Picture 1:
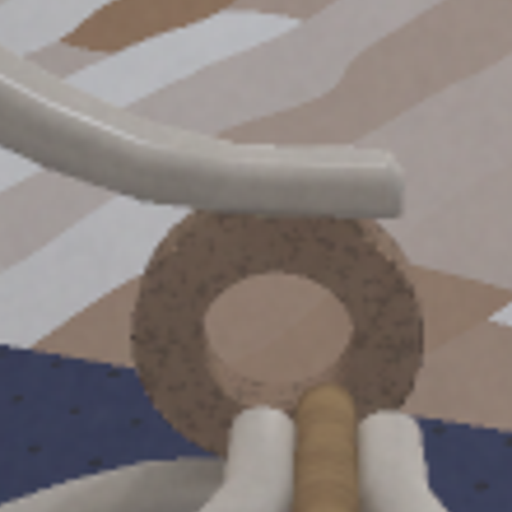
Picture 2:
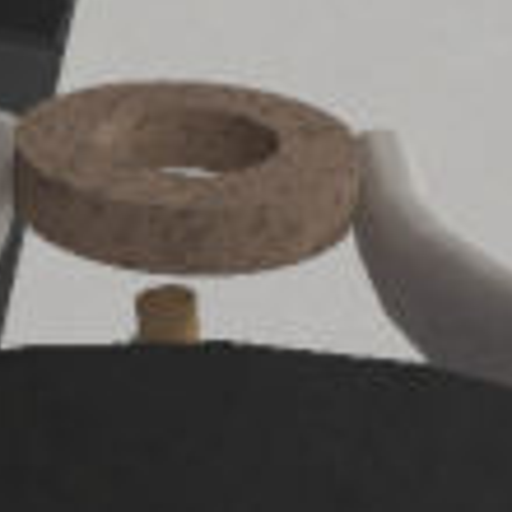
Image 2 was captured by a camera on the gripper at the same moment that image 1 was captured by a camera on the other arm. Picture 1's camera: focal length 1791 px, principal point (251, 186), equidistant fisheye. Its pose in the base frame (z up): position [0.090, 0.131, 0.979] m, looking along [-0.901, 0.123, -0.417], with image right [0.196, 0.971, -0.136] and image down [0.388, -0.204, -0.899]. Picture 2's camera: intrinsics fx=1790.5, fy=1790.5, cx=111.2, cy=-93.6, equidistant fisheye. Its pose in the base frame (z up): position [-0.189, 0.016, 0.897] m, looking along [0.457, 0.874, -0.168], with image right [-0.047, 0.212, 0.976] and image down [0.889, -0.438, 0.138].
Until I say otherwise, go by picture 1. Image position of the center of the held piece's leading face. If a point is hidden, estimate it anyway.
(277, 343)
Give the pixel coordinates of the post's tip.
(325, 410)
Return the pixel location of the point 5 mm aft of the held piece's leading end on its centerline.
(278, 324)
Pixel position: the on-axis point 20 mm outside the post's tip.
(325, 350)
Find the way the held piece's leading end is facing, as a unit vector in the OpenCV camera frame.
[-0.03, 0.37, -0.93]
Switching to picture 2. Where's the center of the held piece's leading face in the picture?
(184, 204)
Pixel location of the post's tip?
(165, 298)
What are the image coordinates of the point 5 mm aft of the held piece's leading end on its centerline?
(187, 156)
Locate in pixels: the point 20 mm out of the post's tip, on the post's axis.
(145, 116)
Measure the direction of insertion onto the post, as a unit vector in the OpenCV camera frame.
[0.11, 0.97, 0.22]
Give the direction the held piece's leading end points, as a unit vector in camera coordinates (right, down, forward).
[-0.04, 0.97, 0.24]
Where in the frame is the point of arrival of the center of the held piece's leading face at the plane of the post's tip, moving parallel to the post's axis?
(196, 319)
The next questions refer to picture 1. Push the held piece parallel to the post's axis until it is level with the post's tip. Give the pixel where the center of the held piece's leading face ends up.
(274, 381)
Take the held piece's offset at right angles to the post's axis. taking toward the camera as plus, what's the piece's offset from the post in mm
+3 mm
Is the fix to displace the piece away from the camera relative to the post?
Yes
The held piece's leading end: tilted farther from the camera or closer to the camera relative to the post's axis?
Farther
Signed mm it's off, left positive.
6 mm
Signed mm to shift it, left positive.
-6 mm
